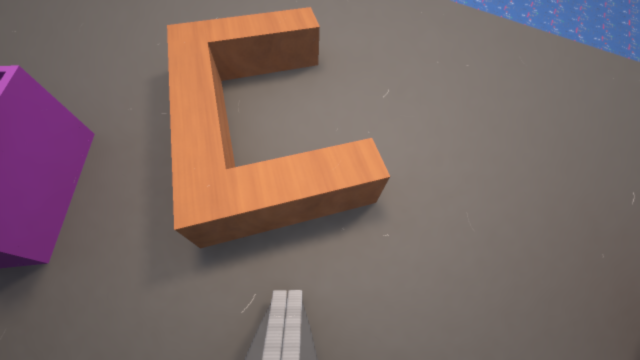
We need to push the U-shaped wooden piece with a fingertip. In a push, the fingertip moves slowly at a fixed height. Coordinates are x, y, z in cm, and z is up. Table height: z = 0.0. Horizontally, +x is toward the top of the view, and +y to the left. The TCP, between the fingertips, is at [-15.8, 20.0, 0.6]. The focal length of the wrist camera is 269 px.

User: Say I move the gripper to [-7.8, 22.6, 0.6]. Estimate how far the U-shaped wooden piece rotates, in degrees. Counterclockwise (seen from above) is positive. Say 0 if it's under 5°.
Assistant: 0

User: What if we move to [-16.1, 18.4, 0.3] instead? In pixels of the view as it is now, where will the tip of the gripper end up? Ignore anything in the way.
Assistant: [322, 302]

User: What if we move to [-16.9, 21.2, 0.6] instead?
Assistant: [260, 319]
